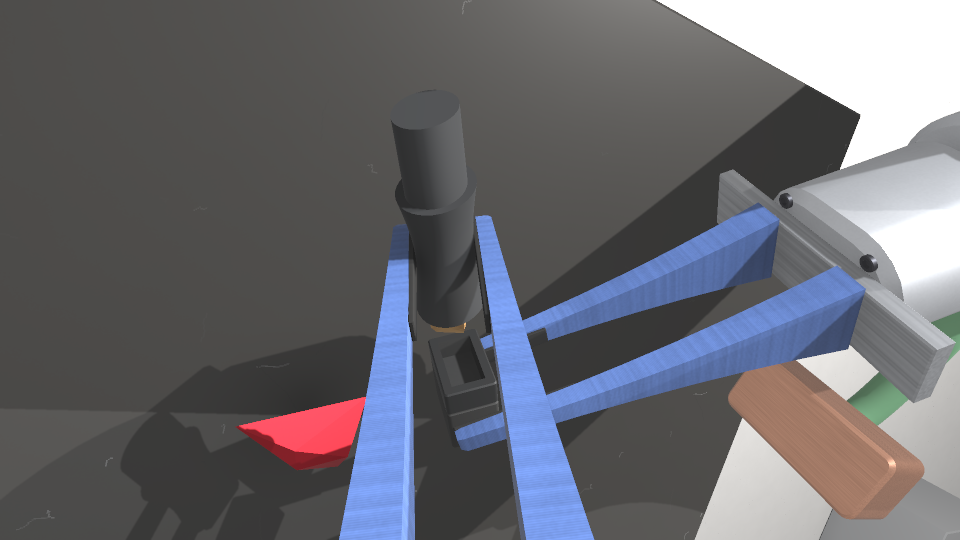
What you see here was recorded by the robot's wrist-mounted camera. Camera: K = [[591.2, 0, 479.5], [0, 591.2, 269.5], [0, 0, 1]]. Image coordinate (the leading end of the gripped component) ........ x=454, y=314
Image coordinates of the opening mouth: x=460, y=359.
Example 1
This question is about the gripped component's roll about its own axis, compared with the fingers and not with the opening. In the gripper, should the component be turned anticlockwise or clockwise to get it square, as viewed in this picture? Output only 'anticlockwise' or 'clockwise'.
anticlockwise
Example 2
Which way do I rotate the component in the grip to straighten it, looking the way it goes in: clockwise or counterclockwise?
counterclockwise
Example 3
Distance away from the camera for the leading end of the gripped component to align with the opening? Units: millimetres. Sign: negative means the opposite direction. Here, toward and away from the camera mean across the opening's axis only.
-1.9
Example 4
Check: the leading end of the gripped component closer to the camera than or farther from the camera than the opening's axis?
Farther
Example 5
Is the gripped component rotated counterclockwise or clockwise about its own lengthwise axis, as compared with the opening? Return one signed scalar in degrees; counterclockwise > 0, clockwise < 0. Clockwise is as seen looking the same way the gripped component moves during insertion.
-23
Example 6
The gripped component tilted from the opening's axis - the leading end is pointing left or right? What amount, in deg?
0°
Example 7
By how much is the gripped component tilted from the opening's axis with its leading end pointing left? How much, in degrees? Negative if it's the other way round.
0
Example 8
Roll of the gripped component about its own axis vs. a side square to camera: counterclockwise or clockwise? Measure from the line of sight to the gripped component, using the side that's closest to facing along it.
Clockwise
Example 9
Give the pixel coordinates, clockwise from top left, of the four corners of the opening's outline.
x=437, y=343, x=469, y=335, x=485, y=378, x=451, y=386
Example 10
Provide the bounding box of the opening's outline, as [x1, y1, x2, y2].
[437, 335, 485, 386]
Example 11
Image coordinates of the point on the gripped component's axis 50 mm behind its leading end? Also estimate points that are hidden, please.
x=430, y=143
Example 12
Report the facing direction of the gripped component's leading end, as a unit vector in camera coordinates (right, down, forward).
[0.08, 0.77, 0.63]
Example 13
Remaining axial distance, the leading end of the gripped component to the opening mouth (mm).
15.7 mm
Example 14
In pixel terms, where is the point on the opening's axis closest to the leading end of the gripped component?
x=455, y=319
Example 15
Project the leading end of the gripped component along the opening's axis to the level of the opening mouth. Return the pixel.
x=459, y=354
